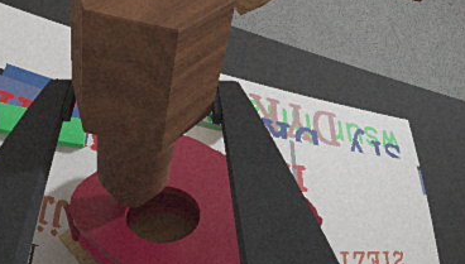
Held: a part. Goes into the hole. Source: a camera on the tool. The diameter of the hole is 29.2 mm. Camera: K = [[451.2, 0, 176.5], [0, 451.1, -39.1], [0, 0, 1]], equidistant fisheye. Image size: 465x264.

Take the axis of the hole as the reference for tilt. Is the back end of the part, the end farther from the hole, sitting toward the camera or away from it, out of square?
Toward the camera
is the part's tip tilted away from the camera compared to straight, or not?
yes
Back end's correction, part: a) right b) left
b
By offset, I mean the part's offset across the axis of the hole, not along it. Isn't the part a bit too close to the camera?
No
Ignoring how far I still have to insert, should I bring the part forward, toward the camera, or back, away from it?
I should bring it forward.
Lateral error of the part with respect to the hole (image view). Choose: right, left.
Left
